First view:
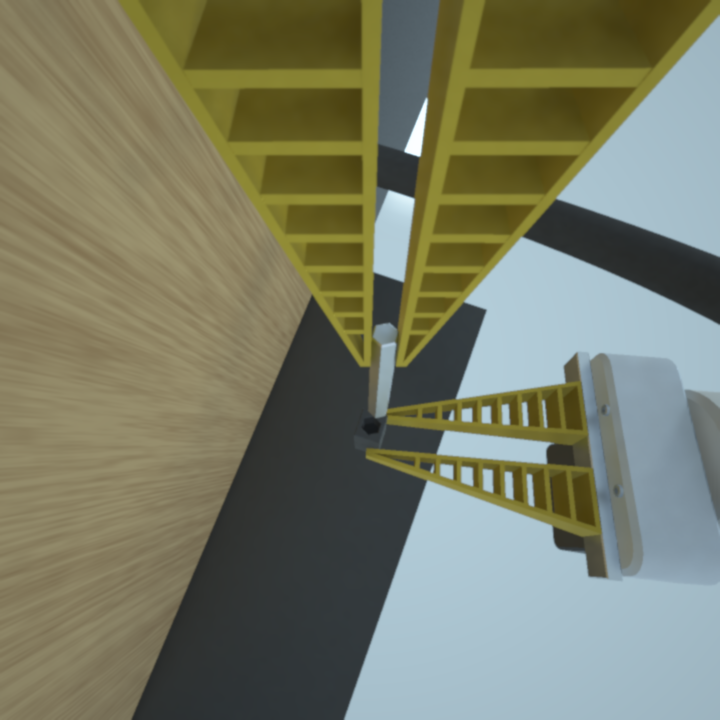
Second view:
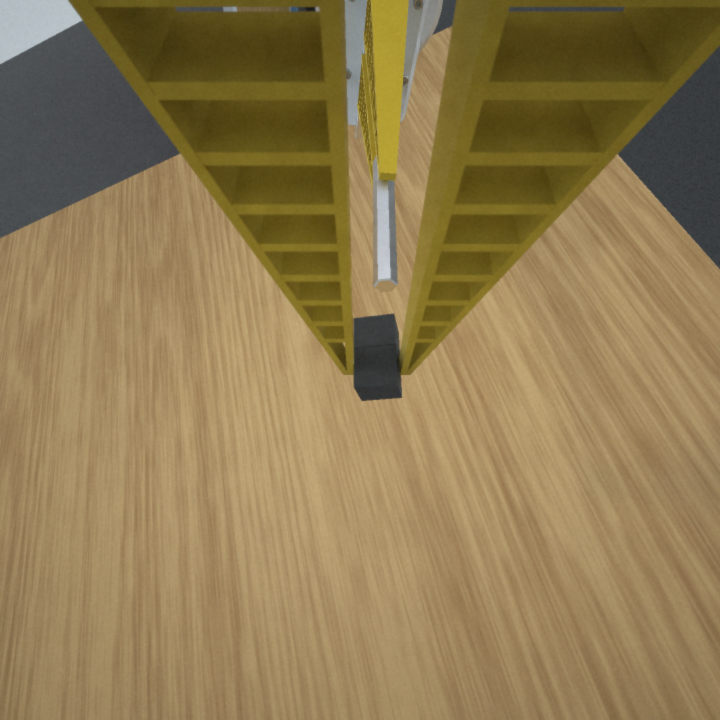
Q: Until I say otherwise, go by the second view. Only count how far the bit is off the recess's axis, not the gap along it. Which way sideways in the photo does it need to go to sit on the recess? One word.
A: left
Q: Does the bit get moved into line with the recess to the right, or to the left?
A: left
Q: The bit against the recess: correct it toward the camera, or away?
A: away
